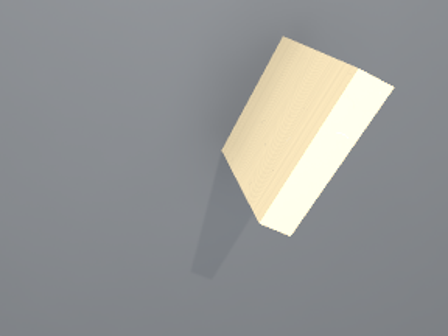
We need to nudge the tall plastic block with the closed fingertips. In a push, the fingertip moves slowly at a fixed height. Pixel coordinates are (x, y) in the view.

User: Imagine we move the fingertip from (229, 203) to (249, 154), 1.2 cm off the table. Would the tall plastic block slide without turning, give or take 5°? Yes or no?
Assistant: Yes
